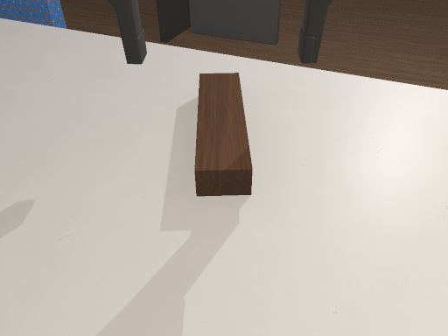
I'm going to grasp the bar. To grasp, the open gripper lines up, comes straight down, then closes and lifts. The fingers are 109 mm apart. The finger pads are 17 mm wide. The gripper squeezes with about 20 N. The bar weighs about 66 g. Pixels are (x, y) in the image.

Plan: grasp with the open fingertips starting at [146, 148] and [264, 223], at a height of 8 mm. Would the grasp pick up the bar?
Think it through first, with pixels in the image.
Way in: clear.
The fingers overlap it by 14 mm from their tips.
They meet a corner or a slope.
That's too steep for friction to hold.
Answer: No
